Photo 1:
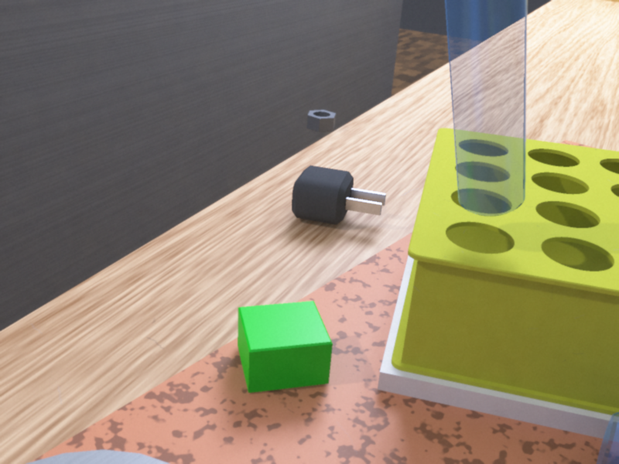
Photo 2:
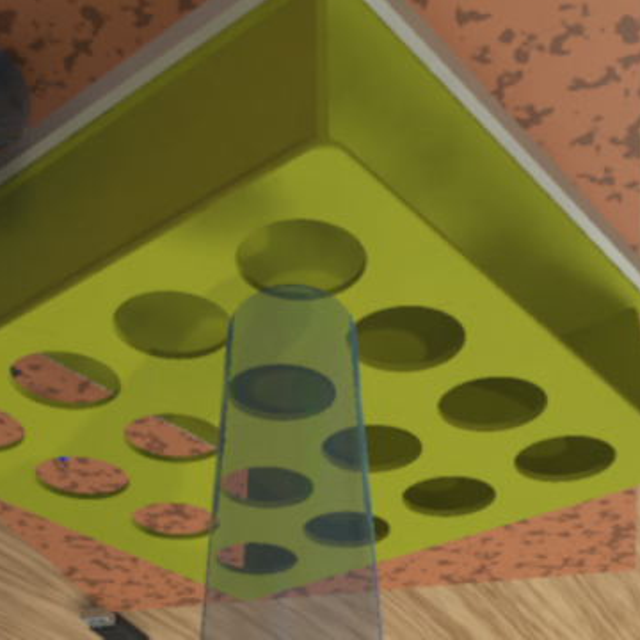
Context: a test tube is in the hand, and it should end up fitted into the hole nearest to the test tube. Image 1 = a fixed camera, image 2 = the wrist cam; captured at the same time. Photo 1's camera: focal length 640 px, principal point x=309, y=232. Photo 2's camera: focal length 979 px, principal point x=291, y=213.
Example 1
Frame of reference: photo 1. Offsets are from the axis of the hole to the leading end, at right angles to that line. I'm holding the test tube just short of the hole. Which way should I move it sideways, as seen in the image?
Left.
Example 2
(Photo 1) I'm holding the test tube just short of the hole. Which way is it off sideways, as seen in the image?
Right.
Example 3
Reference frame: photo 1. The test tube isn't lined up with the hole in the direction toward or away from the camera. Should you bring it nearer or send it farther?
Farther
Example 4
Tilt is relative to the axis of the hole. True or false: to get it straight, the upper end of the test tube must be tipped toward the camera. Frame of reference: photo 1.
False
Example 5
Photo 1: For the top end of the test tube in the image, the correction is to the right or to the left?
right
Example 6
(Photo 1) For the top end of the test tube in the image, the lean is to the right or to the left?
left
